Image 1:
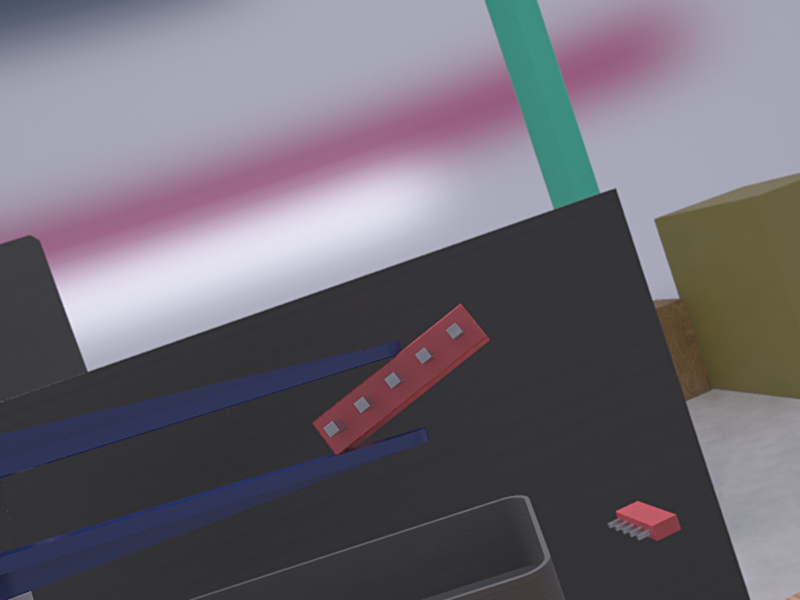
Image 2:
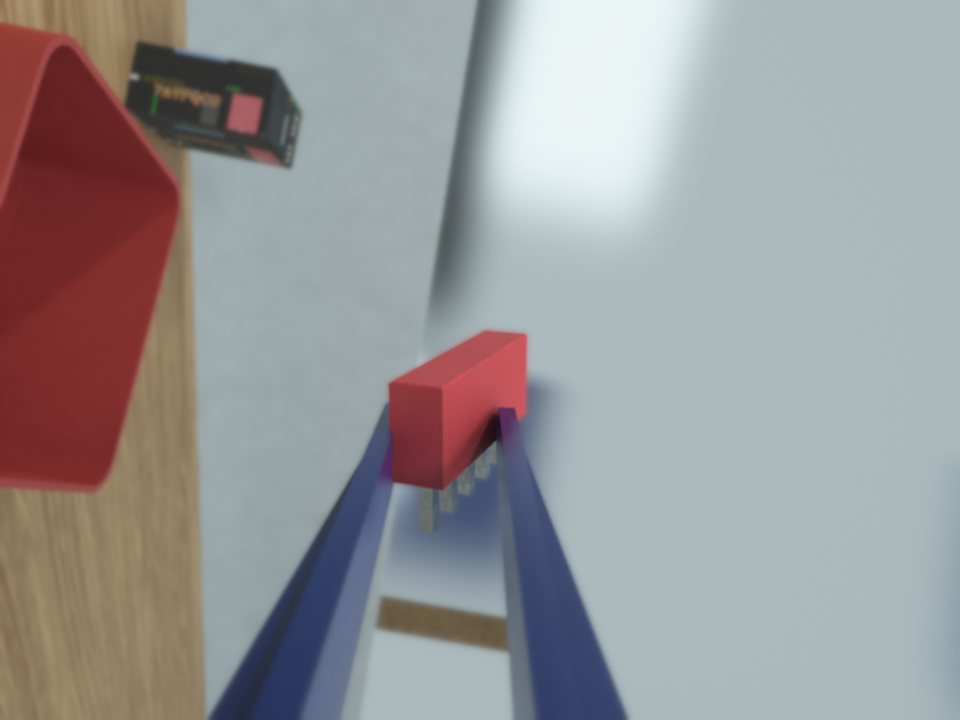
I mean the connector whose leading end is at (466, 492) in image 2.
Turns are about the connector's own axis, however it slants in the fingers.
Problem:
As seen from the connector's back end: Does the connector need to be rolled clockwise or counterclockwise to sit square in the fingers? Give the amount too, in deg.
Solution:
counterclockwise, 21.5 degrees
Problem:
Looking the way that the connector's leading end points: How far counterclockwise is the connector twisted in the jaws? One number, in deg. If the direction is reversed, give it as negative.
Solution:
-21.5
